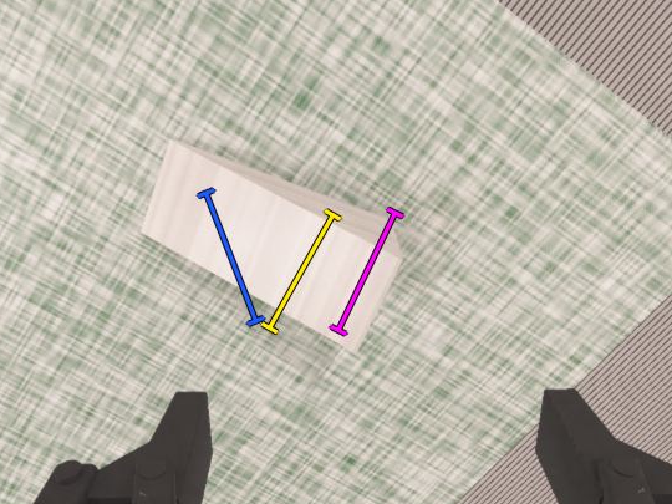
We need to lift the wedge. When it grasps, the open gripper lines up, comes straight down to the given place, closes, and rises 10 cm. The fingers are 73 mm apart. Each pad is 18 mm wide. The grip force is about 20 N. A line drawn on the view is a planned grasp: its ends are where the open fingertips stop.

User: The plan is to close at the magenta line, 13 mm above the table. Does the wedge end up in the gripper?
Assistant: Yes
